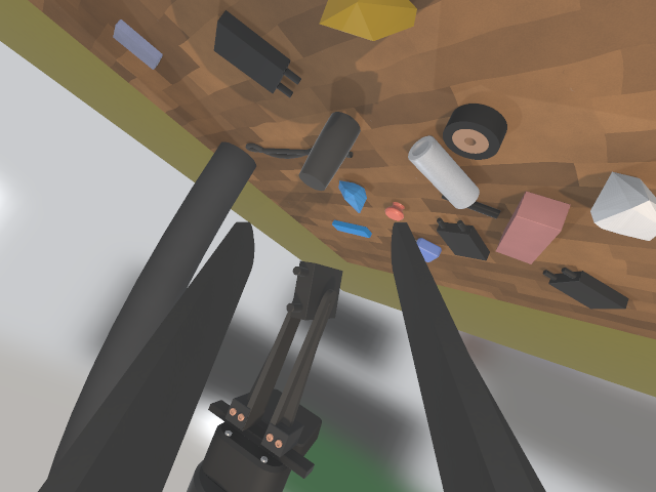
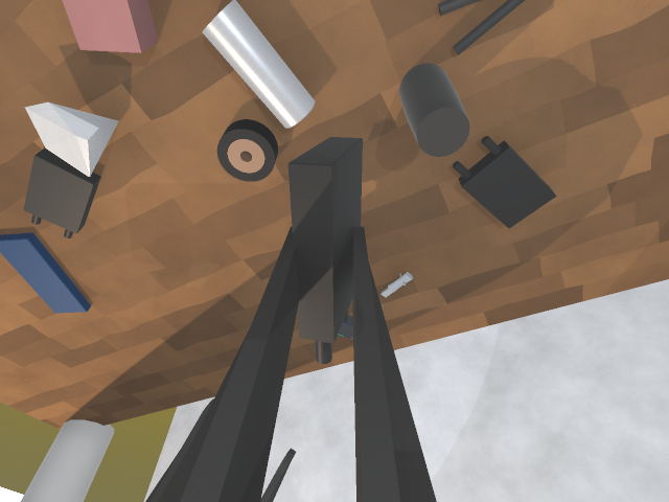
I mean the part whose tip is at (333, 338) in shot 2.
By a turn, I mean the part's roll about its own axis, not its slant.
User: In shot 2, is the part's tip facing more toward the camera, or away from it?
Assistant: Away
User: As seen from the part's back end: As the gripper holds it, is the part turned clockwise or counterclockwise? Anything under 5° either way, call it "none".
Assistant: Clockwise
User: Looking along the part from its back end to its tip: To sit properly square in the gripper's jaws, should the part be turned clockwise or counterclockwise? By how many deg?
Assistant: 14° counterclockwise
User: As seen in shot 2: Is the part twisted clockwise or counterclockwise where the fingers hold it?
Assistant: Clockwise
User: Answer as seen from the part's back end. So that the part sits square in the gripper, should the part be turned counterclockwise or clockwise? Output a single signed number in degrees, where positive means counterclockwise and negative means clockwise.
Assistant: 14
